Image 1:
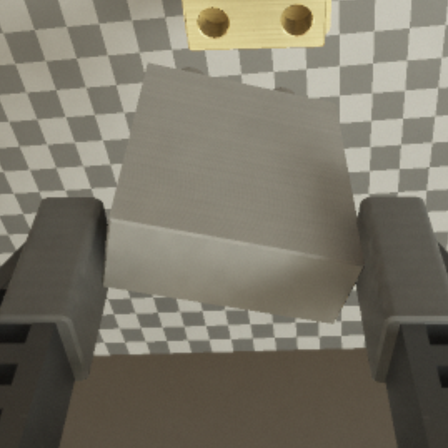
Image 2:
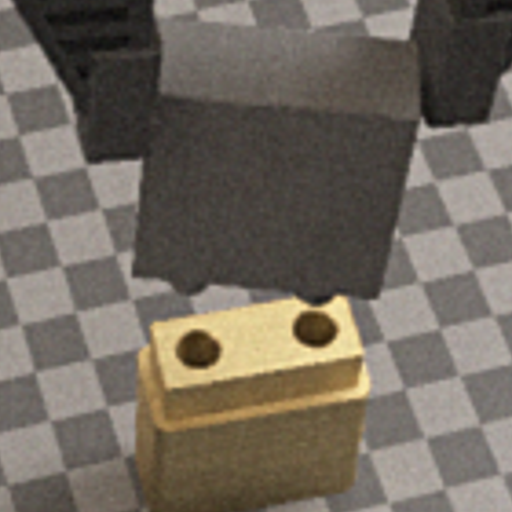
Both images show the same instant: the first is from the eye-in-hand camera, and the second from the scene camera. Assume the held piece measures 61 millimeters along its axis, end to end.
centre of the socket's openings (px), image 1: [254, 22]
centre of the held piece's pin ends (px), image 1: [236, 91]
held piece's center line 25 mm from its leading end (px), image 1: [234, 152]
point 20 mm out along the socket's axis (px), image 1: [251, 57]
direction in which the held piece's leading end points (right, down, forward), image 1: [0.01, -0.69, 0.72]
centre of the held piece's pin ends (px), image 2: [251, 284]
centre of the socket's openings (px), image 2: [256, 338]
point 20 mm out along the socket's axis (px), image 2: [262, 277]
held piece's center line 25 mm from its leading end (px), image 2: [265, 200]
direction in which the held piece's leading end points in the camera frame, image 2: [-0.06, 0.63, 0.77]
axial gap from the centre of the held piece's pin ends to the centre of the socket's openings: 26 mm
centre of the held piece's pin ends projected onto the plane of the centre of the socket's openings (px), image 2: [243, 366]
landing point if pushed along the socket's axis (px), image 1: [241, 41]

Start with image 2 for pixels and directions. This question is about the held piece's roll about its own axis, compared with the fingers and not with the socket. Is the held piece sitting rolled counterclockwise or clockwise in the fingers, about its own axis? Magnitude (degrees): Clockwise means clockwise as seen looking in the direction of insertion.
14 degrees clockwise

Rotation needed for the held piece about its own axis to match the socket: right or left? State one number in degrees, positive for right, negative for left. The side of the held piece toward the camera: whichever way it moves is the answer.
+16

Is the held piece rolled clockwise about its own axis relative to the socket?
yes

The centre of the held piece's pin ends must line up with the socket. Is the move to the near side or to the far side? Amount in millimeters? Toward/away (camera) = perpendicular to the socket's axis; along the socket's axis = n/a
6 mm to the far side

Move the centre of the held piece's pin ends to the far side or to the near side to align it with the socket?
far side

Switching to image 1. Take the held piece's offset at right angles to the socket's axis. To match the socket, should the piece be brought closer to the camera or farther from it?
Closer
